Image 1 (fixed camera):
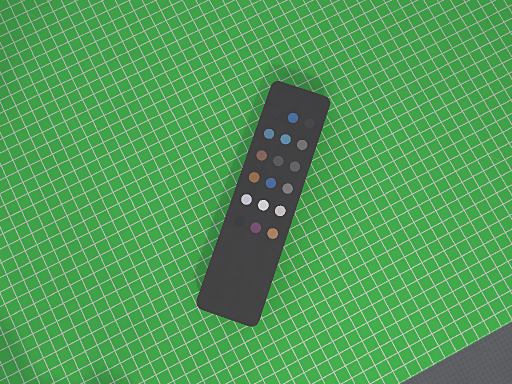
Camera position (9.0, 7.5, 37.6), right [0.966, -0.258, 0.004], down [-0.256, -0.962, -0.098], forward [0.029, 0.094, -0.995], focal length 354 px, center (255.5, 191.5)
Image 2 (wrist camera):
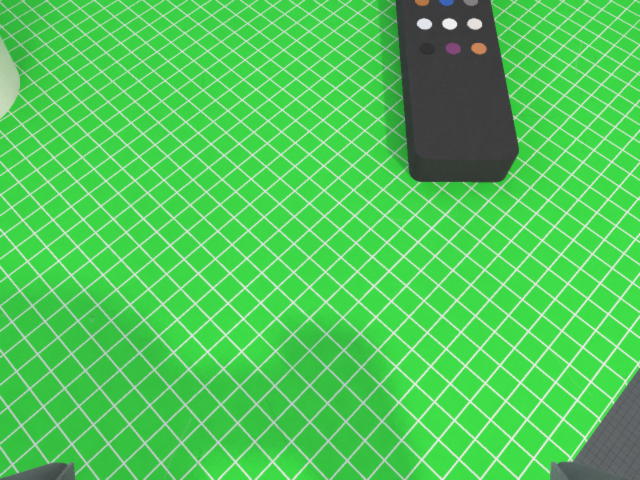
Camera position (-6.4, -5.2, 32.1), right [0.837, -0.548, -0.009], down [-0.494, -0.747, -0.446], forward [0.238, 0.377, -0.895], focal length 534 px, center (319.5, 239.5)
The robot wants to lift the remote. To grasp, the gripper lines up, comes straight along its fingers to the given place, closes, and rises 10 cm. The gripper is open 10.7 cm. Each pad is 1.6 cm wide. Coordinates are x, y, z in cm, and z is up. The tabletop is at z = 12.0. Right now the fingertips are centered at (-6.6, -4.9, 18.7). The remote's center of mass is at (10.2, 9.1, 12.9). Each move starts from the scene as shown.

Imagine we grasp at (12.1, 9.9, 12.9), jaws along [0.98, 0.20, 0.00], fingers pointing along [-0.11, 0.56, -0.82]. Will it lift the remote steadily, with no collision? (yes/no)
no

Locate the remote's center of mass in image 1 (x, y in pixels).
(264, 200)

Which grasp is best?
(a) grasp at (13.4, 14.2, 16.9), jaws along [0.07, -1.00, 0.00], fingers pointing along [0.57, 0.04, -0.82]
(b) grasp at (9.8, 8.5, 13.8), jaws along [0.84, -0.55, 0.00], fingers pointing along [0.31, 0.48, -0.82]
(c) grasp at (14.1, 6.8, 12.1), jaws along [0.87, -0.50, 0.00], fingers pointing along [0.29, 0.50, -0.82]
(b)

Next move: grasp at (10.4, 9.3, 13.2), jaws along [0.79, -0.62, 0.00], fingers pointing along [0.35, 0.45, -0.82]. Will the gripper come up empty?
No

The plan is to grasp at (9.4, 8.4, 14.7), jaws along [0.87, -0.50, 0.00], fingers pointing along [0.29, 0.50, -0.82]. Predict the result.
The fingers miss it, and close on air.
